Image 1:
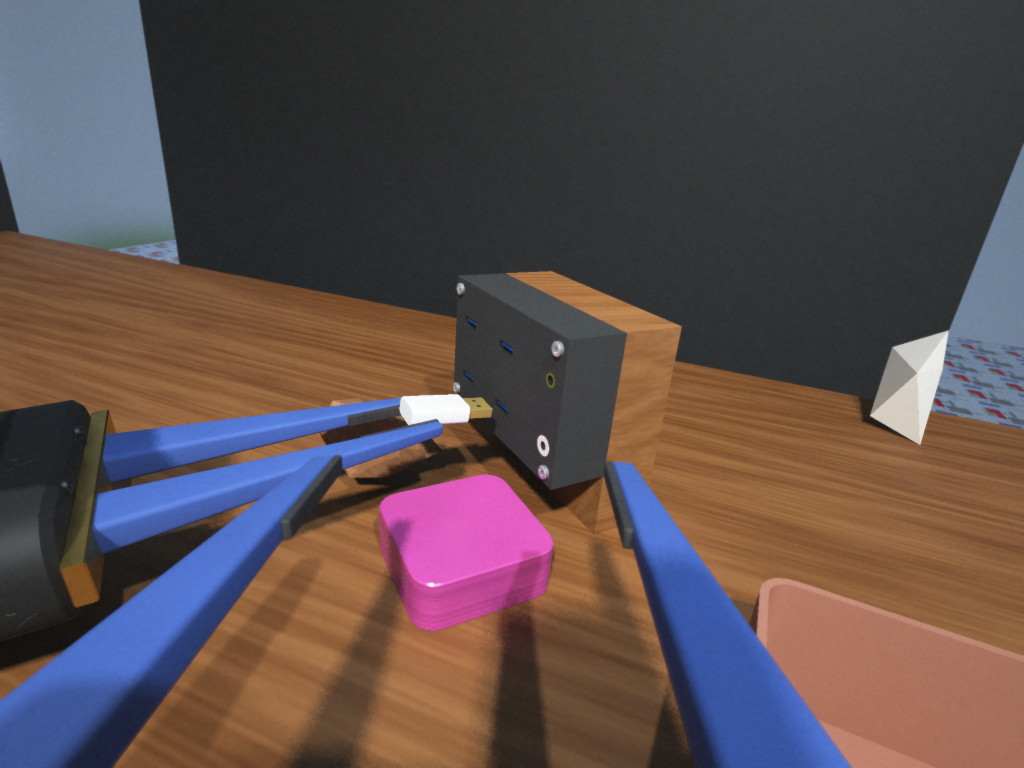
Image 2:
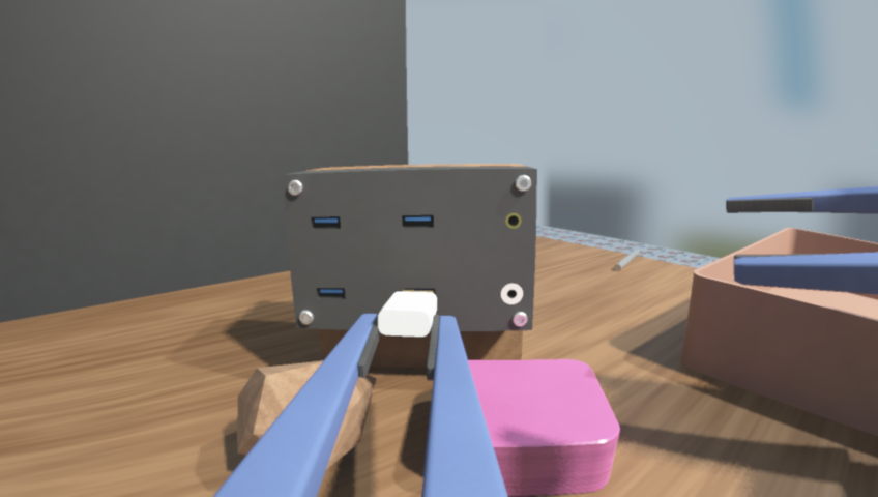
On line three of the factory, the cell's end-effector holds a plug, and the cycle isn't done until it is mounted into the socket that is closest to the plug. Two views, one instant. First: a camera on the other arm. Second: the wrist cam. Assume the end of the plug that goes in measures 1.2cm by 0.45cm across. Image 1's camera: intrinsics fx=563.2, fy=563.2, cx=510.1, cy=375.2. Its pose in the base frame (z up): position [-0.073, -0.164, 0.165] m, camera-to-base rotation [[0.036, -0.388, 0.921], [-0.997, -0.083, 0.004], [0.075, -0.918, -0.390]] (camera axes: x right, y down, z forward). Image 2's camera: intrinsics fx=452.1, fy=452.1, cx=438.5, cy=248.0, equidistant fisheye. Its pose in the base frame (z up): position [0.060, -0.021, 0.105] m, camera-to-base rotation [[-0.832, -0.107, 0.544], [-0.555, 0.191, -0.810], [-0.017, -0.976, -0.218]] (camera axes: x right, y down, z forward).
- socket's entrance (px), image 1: x=501, y=408
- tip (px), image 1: x=486, y=407
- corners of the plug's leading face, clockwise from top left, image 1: x=481, y=397, x=493, y=408, x=491, y=417, x=480, y=405
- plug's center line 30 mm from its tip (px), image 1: x=425, y=410
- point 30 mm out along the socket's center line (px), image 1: x=441, y=418
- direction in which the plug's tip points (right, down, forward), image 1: [0.87, -0.02, 0.50]
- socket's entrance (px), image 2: x=419, y=294
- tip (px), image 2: x=417, y=296
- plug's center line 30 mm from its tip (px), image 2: x=407, y=315
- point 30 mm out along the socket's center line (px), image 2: x=411, y=322
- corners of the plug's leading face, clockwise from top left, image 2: x=402, y=290, x=433, y=291, x=433, y=302, x=402, y=301
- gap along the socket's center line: 7.9 mm
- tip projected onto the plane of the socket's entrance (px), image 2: x=419, y=290
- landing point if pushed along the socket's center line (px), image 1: x=501, y=404
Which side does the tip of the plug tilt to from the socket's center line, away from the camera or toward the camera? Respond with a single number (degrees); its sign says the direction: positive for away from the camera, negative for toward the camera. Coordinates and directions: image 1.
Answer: 3
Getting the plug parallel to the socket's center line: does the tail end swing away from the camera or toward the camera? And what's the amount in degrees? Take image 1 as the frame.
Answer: away, 3°
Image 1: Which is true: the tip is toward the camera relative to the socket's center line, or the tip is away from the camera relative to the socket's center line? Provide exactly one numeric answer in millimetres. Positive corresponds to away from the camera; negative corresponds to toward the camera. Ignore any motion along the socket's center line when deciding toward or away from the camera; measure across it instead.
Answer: -1.0
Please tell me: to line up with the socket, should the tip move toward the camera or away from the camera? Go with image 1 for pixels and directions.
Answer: away
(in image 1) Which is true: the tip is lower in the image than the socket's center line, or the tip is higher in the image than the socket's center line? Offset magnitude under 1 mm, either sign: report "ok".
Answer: higher
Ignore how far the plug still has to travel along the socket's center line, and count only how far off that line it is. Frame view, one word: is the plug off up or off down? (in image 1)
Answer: up
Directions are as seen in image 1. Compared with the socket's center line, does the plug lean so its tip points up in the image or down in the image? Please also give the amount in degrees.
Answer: down, 6°
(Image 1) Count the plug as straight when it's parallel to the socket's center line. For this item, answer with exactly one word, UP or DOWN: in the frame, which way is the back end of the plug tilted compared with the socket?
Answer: UP
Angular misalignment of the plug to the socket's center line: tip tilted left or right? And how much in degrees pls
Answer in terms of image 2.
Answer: right, 3°
